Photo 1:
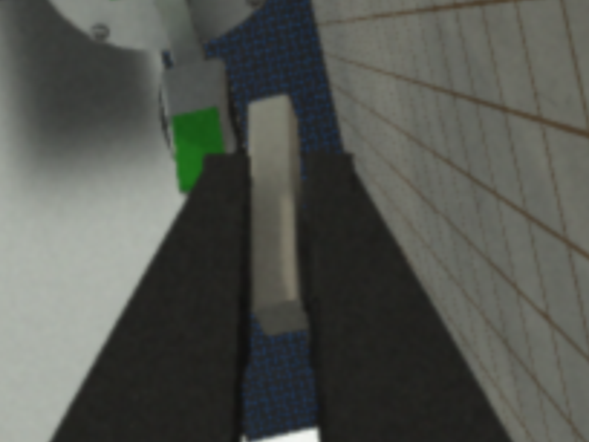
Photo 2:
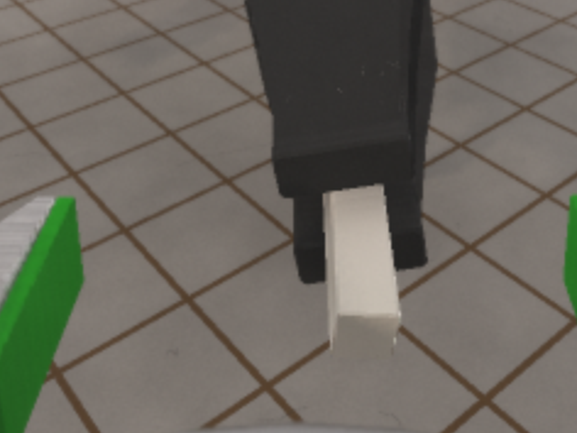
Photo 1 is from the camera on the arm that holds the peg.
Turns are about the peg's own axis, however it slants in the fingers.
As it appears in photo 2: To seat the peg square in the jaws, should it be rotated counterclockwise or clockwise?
counterclockwise
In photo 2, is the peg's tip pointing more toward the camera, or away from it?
toward
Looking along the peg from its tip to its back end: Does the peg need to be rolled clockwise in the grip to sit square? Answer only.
no
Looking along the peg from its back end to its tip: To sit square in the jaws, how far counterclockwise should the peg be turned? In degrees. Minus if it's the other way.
-16
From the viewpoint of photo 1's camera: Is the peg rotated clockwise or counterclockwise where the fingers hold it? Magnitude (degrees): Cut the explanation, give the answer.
counterclockwise, 16°
